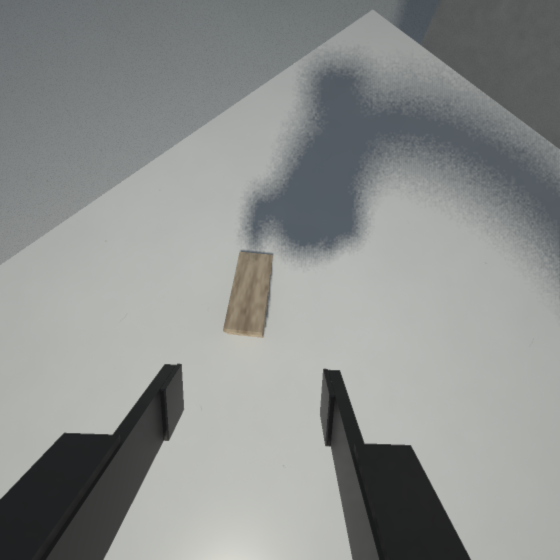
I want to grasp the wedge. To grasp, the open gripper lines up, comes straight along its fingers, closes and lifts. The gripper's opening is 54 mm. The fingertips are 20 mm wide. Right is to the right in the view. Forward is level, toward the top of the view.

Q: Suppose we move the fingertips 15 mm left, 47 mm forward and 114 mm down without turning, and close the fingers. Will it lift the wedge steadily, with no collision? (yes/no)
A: yes
